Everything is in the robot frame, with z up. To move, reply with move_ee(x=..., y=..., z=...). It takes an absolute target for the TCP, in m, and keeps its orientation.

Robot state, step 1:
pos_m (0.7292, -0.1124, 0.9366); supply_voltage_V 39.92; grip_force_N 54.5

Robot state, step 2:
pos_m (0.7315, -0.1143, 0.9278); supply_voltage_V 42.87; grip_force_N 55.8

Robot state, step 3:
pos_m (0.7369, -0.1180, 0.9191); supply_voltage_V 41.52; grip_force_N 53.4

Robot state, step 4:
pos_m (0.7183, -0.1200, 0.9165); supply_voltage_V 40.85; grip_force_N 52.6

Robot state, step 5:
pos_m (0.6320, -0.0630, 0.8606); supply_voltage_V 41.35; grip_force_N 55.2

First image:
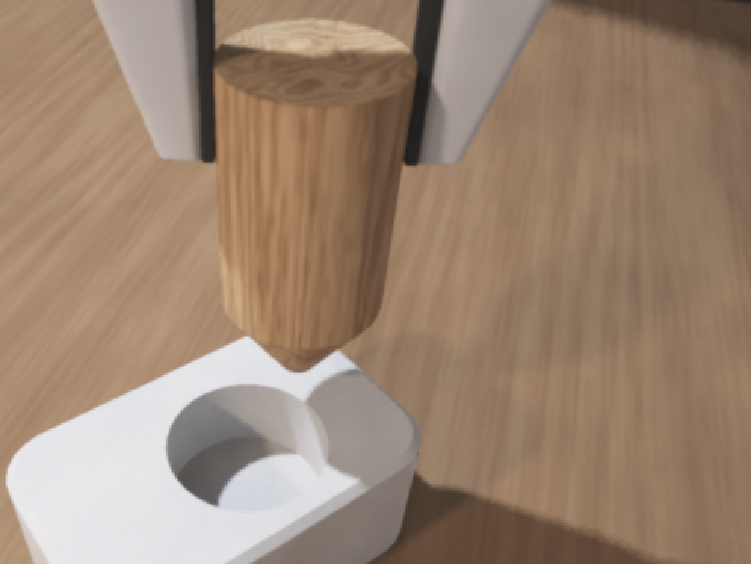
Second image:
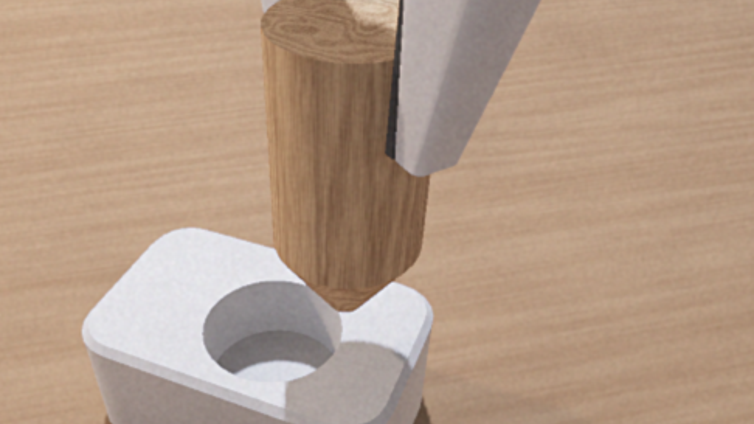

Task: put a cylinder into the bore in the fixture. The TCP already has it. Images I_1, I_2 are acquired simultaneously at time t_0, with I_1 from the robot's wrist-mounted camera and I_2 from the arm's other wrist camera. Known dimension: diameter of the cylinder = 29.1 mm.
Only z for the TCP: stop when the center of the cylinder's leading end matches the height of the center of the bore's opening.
move_ee(x=0.6320, y=-0.0630, z=0.8513)
